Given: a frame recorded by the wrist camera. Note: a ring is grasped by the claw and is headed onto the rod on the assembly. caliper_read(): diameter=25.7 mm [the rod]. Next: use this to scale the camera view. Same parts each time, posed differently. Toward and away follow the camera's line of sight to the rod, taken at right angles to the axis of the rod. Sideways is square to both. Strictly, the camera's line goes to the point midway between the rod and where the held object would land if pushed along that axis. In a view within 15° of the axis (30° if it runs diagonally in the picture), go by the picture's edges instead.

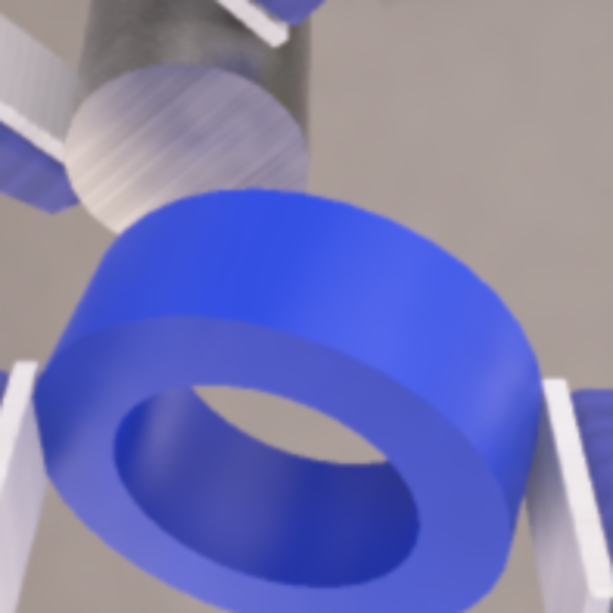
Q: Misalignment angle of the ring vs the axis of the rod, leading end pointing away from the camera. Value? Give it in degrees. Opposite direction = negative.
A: -2

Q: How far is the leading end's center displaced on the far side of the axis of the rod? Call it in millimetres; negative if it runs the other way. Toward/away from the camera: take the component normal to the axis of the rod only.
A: 3.9

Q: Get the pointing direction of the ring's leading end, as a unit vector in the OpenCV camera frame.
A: [0.29, -0.75, 0.59]

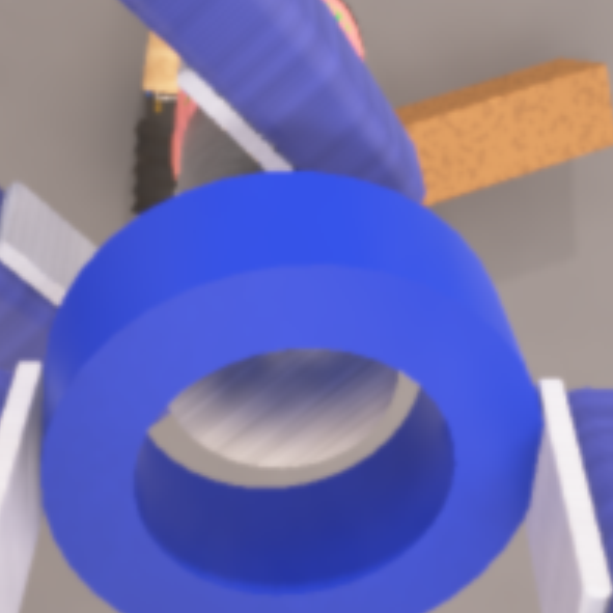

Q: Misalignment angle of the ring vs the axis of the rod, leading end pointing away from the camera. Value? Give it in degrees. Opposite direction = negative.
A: -2

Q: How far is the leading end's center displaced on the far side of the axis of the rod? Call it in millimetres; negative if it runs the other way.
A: -7.5

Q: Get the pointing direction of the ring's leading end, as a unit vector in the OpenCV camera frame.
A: [-0.10, -0.62, 0.77]

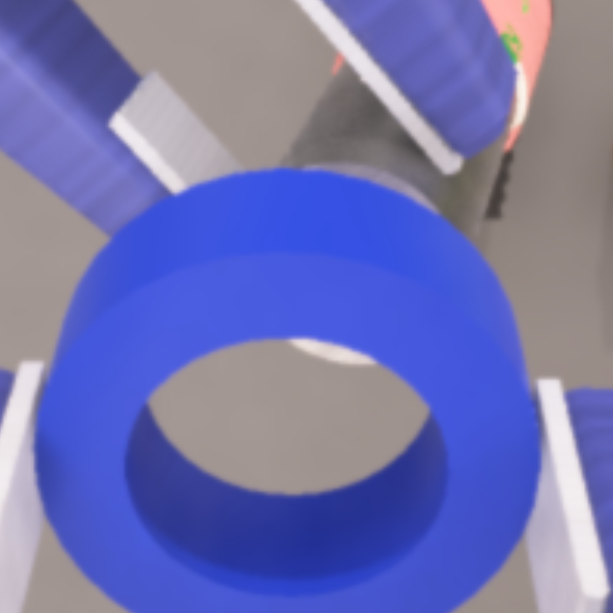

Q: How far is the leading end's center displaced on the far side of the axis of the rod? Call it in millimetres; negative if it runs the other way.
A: -1.9

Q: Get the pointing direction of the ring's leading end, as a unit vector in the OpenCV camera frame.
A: [0.03, -0.58, 0.81]

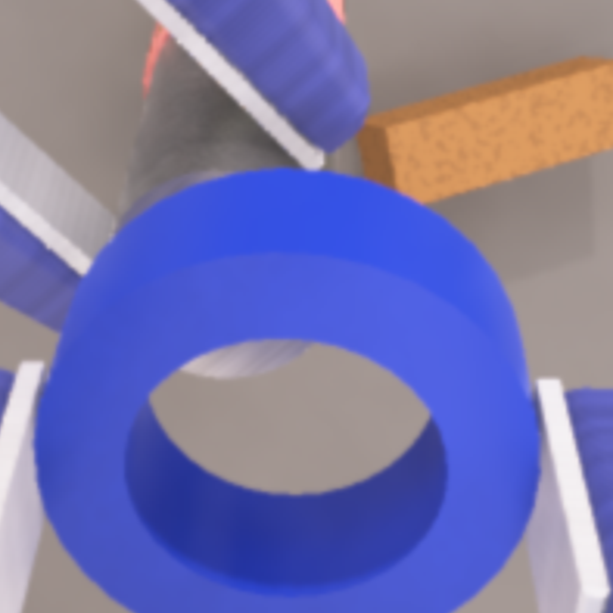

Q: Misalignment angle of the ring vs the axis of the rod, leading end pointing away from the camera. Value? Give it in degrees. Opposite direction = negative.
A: 0

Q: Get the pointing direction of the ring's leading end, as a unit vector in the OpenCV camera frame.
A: [0.04, -0.59, 0.81]

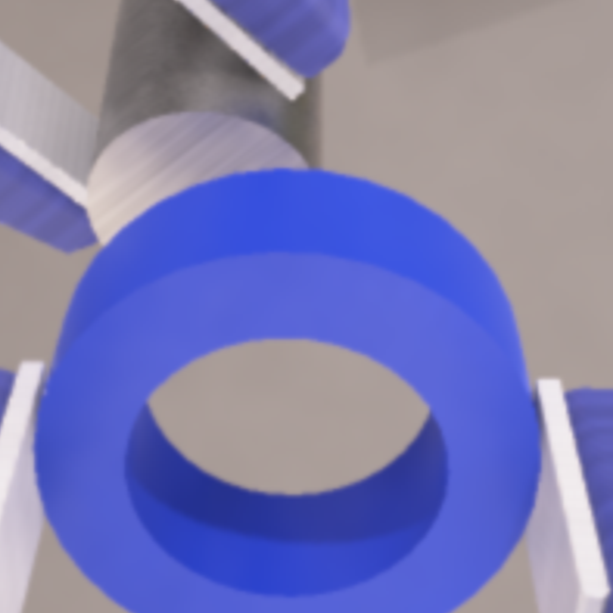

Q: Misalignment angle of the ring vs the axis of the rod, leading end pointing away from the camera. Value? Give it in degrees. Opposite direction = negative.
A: 13

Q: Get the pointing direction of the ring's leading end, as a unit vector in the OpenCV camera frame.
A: [0.03, -0.58, 0.81]
